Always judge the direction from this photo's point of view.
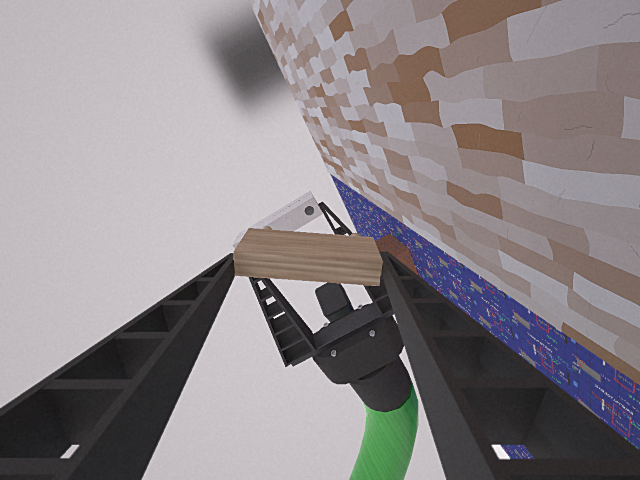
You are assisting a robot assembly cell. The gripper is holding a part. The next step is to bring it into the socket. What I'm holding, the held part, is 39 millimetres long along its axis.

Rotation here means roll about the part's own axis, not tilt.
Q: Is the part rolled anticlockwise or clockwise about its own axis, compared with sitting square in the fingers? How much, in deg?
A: clockwise, 5°
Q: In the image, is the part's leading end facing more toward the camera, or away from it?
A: away
